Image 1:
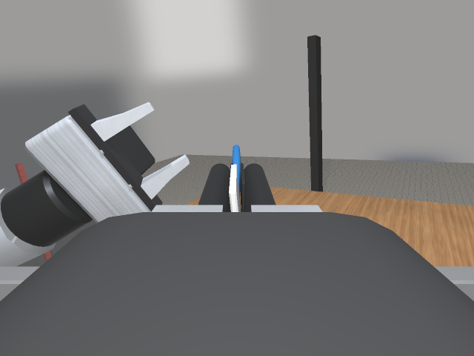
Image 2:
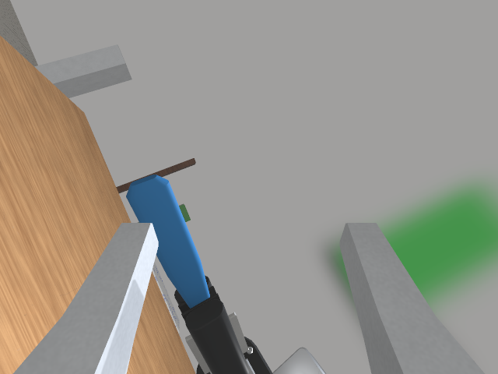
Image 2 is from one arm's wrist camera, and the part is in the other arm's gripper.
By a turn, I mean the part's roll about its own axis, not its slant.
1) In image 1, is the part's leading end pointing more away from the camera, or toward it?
away
